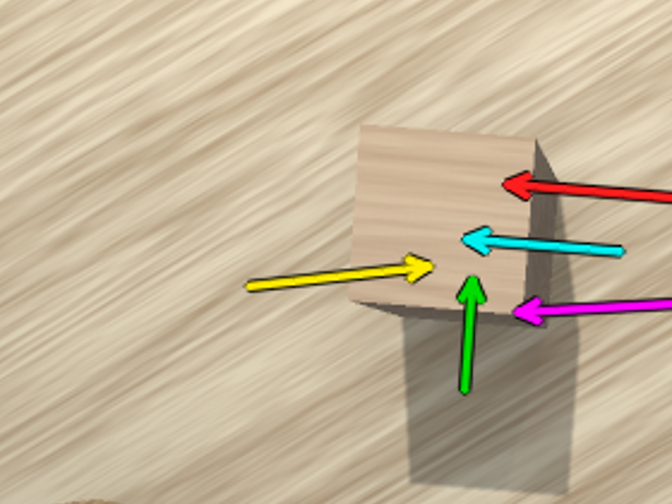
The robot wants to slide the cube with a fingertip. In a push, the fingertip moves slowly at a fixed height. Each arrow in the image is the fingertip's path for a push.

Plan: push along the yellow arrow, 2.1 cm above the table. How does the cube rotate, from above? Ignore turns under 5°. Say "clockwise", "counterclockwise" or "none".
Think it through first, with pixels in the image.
The push goes from (249, 286) to (428, 266).
In the image, it goes mostly right.
The center of mass is at (462, 236).
The push's line passes below the center of mass.
Pushing right, below the center of mass, turns it counterclockwise.
Answer: counterclockwise
